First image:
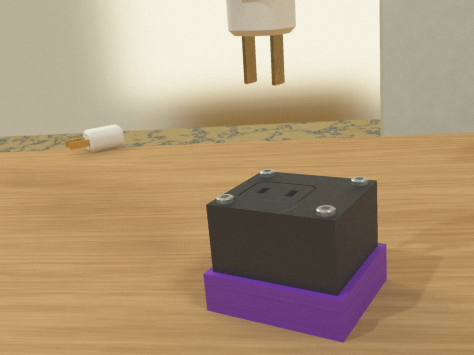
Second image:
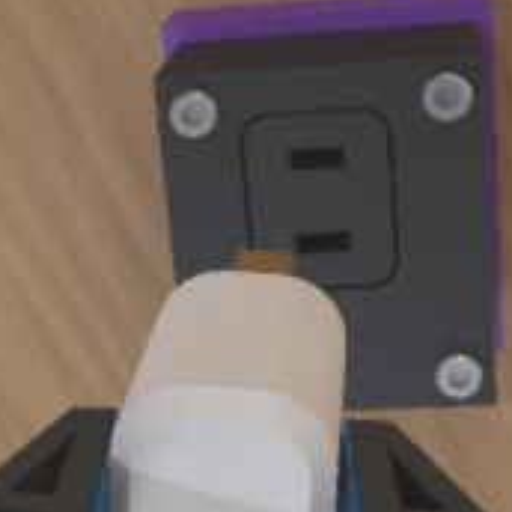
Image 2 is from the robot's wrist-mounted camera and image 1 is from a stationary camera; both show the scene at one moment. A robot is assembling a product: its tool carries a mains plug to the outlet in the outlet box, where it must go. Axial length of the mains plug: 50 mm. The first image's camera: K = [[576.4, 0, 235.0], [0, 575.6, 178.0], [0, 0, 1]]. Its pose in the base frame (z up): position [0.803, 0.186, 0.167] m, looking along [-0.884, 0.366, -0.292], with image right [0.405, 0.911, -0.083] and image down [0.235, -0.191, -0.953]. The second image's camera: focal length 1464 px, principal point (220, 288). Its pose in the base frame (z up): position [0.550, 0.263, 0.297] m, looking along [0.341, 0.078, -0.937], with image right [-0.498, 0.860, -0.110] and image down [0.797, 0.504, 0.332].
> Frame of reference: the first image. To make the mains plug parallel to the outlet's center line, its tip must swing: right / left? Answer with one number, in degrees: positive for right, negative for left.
+1
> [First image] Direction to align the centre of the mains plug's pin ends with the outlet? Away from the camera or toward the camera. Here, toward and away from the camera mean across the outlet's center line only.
away
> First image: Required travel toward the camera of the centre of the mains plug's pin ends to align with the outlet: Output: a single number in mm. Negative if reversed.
-4
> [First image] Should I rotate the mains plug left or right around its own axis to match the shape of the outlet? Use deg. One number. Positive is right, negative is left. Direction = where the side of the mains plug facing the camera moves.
+7
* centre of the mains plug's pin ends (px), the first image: (264, 83)
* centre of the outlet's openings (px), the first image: (277, 191)
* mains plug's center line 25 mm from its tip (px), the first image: (261, 14)
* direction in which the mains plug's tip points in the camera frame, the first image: [0.06, 0.95, 0.30]
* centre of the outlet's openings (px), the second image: (319, 202)
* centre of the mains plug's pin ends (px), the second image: (264, 306)
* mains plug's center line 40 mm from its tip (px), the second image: (230, 466)
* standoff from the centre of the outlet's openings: 44 mm
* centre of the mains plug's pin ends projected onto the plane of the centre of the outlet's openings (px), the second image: (289, 202)
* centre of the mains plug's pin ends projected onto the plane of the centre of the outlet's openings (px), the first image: (271, 194)
